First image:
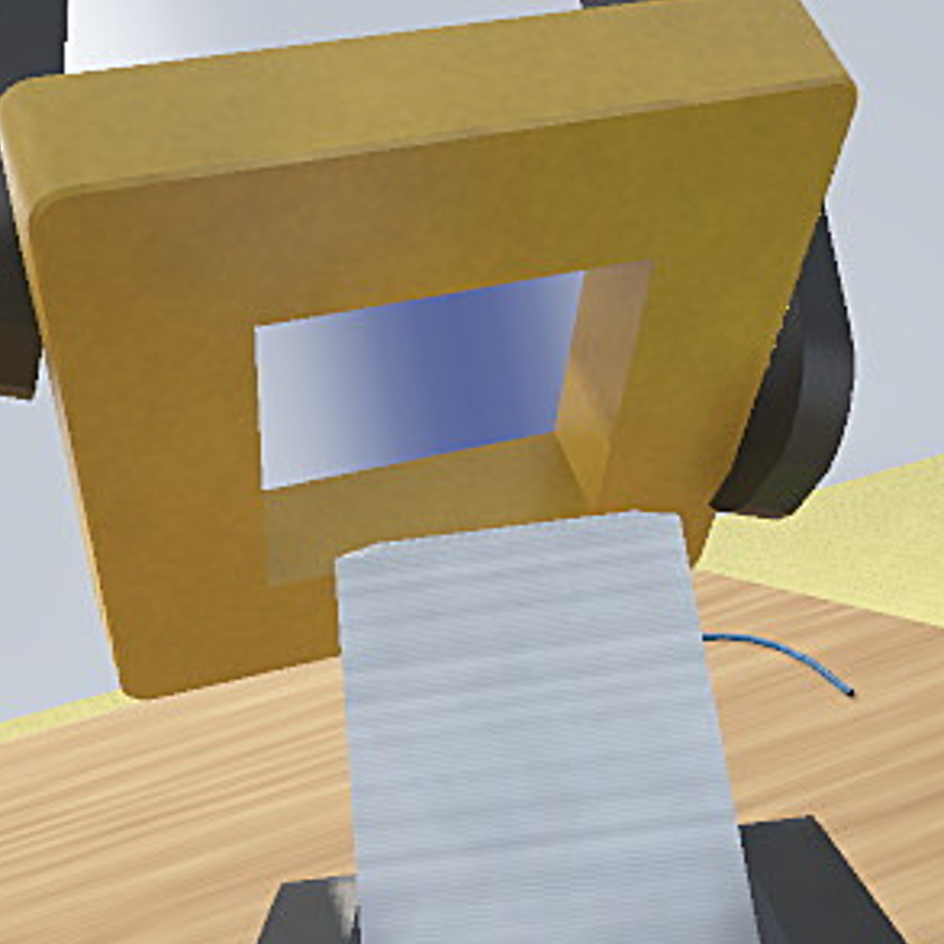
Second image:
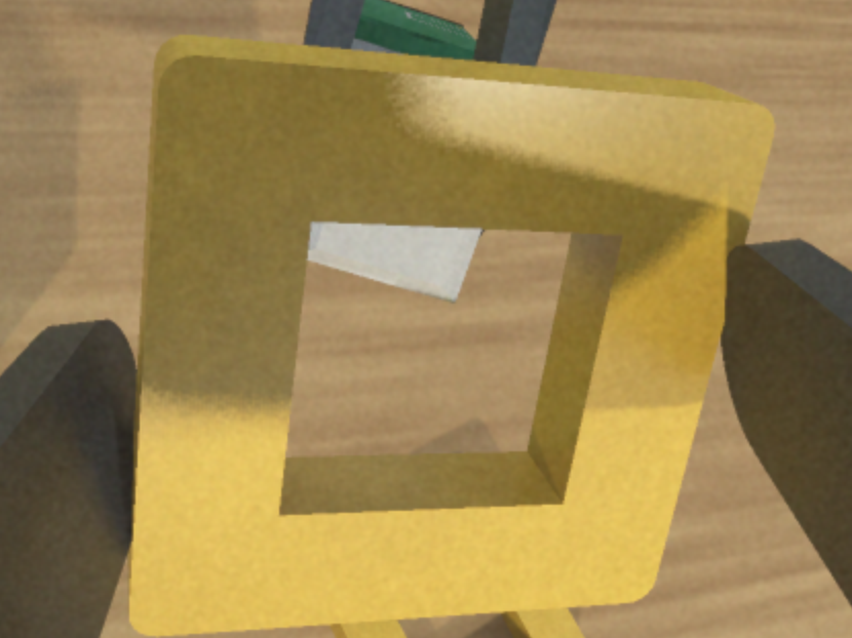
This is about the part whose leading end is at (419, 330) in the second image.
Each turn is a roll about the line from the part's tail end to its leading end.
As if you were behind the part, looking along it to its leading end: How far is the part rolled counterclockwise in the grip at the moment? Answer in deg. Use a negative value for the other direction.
-15
